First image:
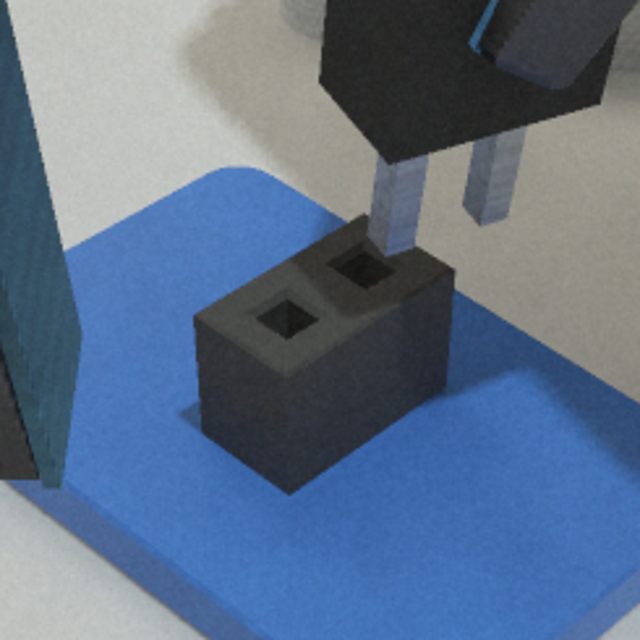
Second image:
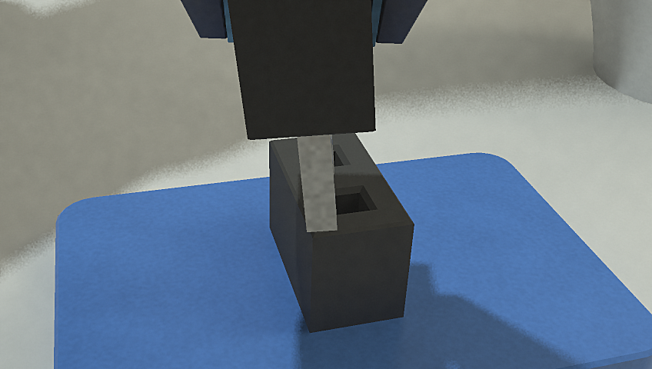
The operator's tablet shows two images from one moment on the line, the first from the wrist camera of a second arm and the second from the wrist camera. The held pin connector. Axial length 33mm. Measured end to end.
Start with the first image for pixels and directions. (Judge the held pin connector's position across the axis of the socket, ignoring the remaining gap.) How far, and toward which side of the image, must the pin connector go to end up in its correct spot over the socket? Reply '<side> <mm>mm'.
left 11.6mm

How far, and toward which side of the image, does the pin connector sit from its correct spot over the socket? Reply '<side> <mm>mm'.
right 11.6mm

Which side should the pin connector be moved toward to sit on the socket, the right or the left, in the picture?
left

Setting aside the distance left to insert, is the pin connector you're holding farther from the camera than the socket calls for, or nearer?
Farther

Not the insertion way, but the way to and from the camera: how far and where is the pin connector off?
4.6 mm too far from the camera

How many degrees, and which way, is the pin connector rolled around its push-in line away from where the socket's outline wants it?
15° clockwise.

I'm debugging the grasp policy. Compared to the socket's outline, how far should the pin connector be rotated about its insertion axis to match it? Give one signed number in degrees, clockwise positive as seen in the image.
-15°

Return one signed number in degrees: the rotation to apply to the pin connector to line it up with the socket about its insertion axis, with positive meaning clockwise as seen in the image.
-15

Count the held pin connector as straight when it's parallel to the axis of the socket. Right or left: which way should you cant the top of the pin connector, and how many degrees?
Left, 5 degrees

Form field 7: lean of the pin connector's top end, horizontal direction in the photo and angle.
Right, 5°

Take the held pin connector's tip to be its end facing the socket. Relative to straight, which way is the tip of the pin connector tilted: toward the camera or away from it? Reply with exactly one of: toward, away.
away

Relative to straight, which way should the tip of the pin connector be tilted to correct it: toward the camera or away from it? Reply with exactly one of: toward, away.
toward
